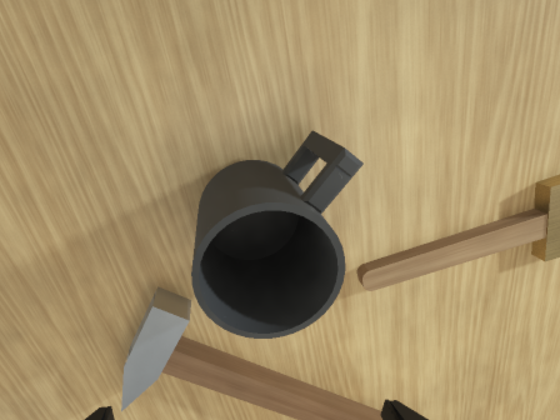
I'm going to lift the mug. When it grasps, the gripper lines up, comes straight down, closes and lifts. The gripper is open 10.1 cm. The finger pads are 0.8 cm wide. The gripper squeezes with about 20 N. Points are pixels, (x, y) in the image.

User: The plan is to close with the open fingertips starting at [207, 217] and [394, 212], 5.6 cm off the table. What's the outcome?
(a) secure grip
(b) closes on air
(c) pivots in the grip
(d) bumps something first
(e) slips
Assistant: d
